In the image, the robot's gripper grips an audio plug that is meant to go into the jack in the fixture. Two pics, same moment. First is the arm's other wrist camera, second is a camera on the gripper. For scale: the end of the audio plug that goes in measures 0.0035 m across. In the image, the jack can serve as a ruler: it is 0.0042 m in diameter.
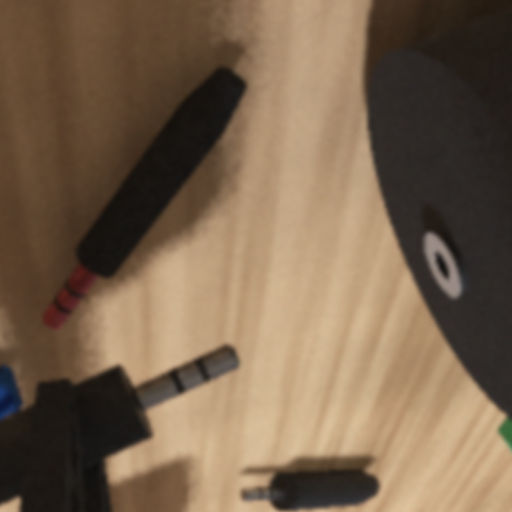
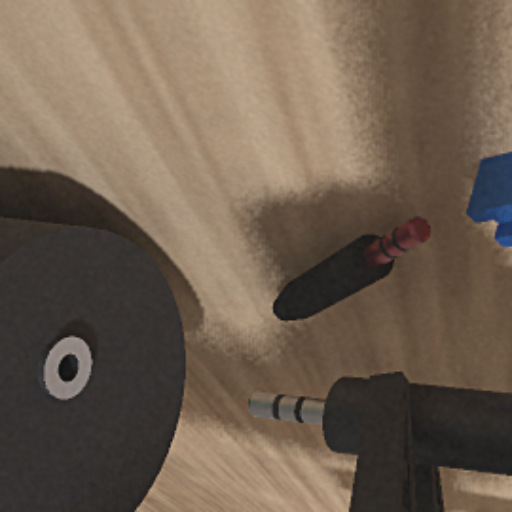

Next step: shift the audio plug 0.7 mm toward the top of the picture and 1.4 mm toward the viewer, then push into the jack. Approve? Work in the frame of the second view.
Not yet. Tilt the audio plug's rear end 2° toward the bottom of the picture and 4° away from the viewer, pivoting on its leading end. Then make that move, and guide it straight in.
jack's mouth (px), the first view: (442, 265)
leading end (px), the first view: (236, 354)
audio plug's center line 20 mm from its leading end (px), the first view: (94, 419)
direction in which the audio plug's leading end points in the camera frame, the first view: [0.91, -0.42, -0.04]
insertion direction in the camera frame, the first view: [0.91, -0.41, 0.03]
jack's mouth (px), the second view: (68, 367)
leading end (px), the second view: (253, 403)
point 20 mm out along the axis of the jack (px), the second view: (185, 387)
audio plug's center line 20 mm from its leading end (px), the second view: (382, 419)
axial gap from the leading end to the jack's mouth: 30.2 mm
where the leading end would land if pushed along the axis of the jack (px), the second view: (74, 373)
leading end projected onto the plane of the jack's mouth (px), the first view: (444, 260)
